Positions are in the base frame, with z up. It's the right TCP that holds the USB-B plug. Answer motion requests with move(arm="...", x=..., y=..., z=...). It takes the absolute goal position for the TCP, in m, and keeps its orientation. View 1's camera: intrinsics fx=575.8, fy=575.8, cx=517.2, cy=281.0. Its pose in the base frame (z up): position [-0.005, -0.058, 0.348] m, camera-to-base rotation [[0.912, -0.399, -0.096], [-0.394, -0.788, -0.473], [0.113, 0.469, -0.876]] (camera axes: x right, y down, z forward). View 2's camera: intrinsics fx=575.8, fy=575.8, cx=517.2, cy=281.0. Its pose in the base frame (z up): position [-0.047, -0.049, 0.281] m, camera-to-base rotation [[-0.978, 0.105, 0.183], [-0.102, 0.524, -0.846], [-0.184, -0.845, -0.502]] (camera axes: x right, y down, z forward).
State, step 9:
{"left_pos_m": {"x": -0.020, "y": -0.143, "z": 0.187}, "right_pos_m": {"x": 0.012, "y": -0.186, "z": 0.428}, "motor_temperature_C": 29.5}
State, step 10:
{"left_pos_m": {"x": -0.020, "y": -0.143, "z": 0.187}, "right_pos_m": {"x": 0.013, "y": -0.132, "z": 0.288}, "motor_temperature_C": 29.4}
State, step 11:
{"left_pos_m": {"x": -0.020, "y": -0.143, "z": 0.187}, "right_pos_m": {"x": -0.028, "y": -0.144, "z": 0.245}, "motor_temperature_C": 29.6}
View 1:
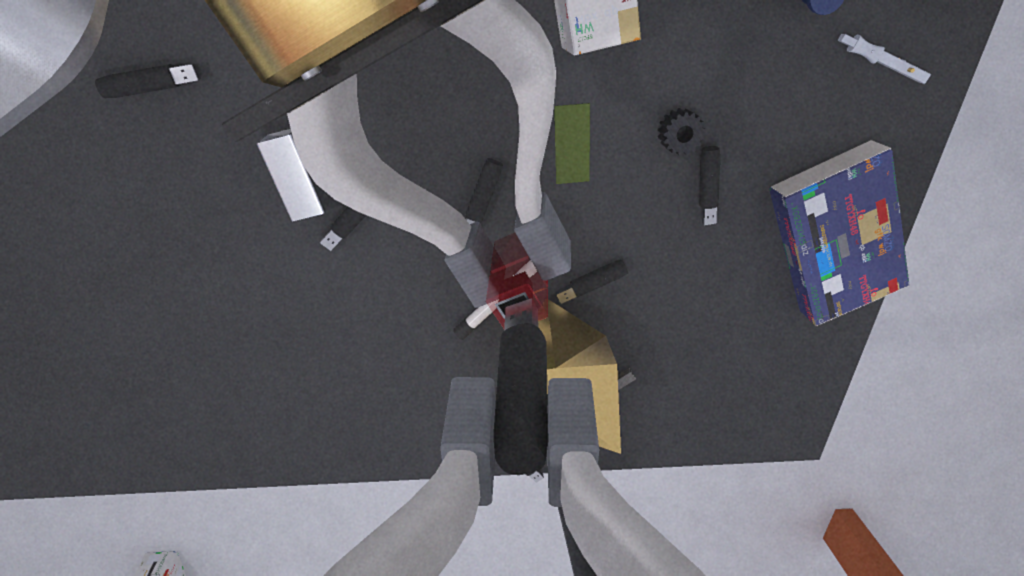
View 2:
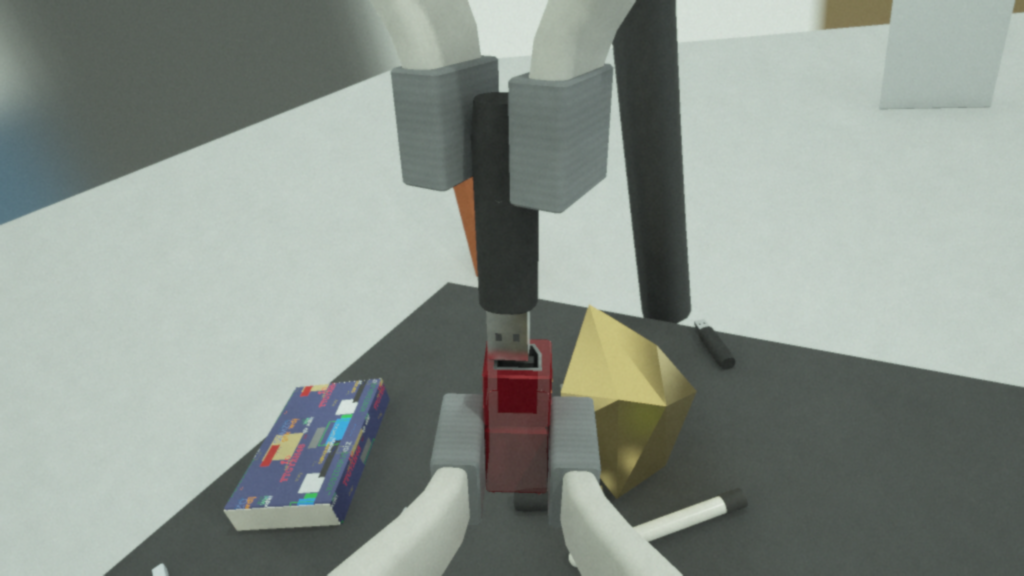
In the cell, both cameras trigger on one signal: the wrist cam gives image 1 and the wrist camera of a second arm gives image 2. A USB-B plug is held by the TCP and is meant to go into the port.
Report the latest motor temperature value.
29.6 C
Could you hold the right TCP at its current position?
move(arm="right", x=-0.028, y=-0.144, z=0.245)
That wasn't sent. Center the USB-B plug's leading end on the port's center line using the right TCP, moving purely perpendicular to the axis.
move(arm="right", x=-0.030, y=-0.143, z=0.245)
